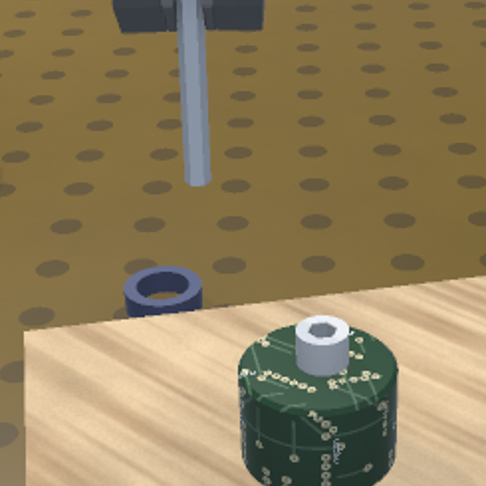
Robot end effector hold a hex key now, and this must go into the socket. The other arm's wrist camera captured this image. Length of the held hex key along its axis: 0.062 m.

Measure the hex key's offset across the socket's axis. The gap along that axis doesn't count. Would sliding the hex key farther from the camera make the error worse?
Yes
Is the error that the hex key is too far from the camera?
Yes
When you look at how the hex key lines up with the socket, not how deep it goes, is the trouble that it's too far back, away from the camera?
Yes
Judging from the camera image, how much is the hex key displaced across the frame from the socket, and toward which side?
26.0 mm toward the left
